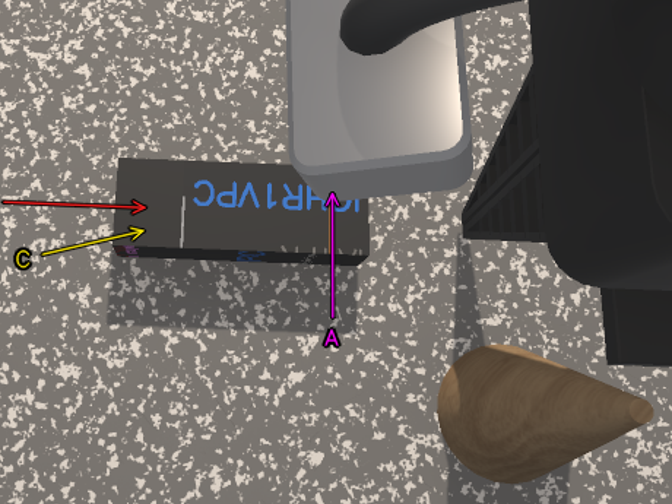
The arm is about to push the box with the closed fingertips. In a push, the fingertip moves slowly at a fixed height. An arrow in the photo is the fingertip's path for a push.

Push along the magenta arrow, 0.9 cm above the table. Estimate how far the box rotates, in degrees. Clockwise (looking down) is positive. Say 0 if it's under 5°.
-32
